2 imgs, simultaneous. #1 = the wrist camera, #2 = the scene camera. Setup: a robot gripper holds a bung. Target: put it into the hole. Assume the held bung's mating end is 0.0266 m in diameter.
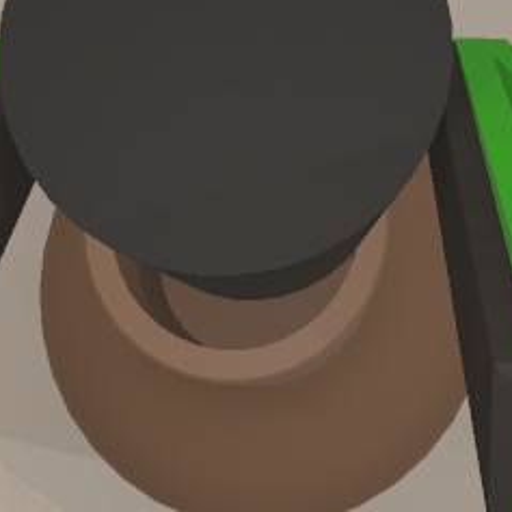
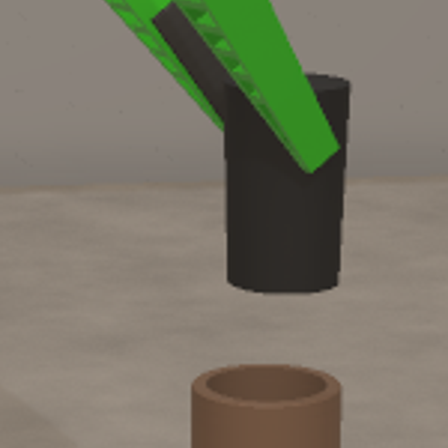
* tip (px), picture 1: x=252, y=160
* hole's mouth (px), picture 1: x=235, y=218
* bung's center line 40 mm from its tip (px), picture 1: x=230, y=58
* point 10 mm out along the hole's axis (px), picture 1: x=229, y=205
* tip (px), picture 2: x=283, y=280
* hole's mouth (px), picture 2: x=266, y=383
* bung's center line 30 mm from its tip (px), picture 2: x=285, y=149
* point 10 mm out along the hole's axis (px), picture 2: x=267, y=340
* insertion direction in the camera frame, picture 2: [-0.01, 0.99, 0.17]
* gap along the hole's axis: 0.0244 m
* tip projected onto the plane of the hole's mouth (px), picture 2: x=281, y=386
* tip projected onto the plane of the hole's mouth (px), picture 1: x=264, y=196

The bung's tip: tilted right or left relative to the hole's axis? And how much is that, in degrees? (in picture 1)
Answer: left, 1°

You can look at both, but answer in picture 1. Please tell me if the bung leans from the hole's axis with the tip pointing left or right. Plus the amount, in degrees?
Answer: left, 1°

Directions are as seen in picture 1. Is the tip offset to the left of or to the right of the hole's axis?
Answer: right

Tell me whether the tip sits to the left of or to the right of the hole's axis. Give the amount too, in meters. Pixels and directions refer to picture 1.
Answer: right, 0.0031 m

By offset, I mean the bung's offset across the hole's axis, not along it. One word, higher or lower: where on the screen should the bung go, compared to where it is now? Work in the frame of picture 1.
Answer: lower

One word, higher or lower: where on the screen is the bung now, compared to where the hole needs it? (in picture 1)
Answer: higher

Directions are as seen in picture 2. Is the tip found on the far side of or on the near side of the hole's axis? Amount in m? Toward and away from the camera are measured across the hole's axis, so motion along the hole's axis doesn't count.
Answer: near side, 0.0017 m

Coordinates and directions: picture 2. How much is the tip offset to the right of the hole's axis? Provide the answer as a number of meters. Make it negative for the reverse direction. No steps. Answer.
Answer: 0.0035

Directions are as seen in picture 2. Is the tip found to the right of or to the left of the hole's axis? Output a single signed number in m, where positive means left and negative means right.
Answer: -0.0035
